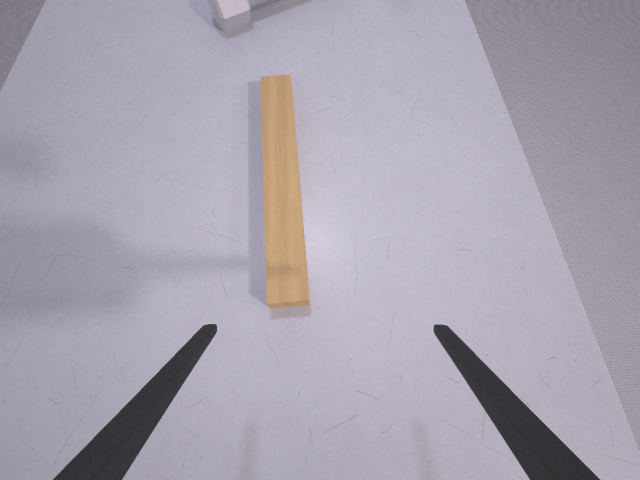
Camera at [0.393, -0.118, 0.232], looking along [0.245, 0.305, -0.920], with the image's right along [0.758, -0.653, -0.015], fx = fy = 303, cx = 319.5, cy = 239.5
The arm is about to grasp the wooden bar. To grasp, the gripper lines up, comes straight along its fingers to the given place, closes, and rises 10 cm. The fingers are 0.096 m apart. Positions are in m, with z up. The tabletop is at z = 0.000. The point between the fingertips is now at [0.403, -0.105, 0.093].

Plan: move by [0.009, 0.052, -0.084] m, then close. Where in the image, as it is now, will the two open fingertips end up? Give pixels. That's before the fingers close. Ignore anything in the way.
[225, 280] and [351, 280]

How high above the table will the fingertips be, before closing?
0.009 m

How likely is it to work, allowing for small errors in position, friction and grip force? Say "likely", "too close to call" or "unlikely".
likely

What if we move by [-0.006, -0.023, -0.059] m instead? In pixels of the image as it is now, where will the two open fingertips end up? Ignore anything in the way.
[262, 376] and [424, 377]

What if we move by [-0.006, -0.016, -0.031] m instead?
[244, 366] and [429, 367]

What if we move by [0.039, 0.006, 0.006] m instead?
[275, 260] and [484, 260]

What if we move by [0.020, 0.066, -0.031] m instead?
[202, 229] and [356, 229]
